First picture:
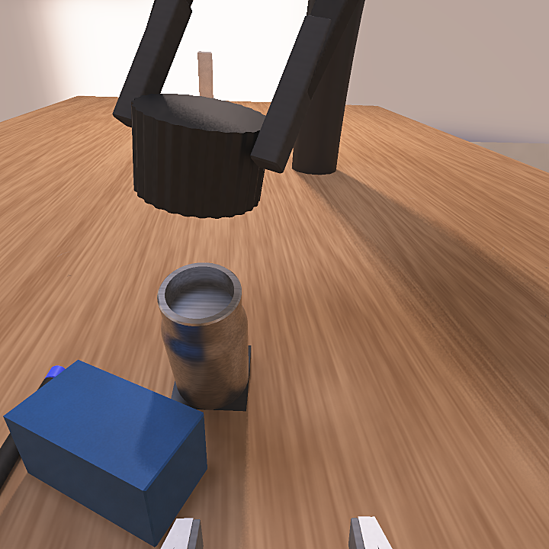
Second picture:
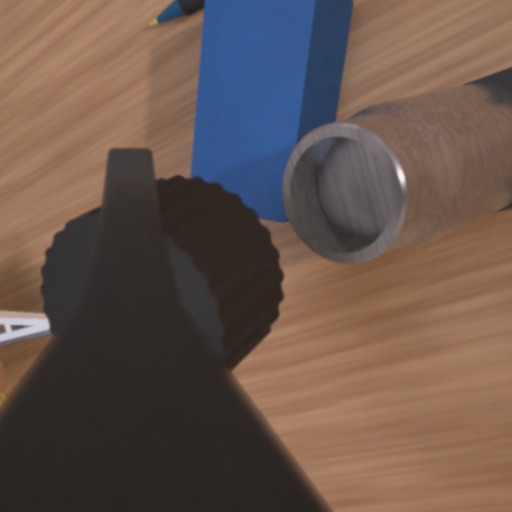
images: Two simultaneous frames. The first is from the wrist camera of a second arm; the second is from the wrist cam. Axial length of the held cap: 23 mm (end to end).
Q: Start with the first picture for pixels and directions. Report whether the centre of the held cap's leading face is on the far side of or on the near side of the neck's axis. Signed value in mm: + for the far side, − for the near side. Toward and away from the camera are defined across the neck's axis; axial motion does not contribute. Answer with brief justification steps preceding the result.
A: The first picture: leading end at (198, 189), neck at (199, 291)
The second picture: leading end at (192, 271), neck at (337, 196)
Let g be the gap along the axis, d the offset away from the first picture's camera, and s the offset to the right in the first picture
s ≈ 4.3 mm
In the first picture it looks 30.3 mm out along the axis: 0.66 g + 0.75 d - 0.02 s = 30.3
In the second picture it looks 29.2 mm out along the axis: 0.58 g - 0.8 d - 0.15 s = 29.2
Solving: g = 48.5 mm, d = -2.2 mm
Answer: -2.2
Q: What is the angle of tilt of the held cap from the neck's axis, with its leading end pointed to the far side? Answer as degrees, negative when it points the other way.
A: -11
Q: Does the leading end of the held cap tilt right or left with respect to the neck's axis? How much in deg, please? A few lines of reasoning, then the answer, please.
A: Leading end at (198, 189)
20 mm back along its center line: (203, 121)
If it were straight, that would be at (191, 126)
The difference has a component of 13.5 px right
At about 3.75 px/mm, that's 13.5 / 3.75 = 3.6 mm
Its back end leans asin(3.6 / 20) = 10° that way, so its leading end points left
Answer: 10 degrees left
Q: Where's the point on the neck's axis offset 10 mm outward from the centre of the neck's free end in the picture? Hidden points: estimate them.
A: (197, 273)
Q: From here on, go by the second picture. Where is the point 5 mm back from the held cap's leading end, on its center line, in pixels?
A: (179, 280)
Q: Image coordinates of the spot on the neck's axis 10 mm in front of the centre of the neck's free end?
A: (311, 205)
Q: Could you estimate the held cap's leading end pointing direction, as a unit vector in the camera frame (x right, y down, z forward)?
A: [0.56, -0.39, 0.73]
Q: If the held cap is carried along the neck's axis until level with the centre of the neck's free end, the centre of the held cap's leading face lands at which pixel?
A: (339, 216)
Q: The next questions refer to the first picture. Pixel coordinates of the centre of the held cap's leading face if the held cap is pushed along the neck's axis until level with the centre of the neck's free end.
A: (211, 293)
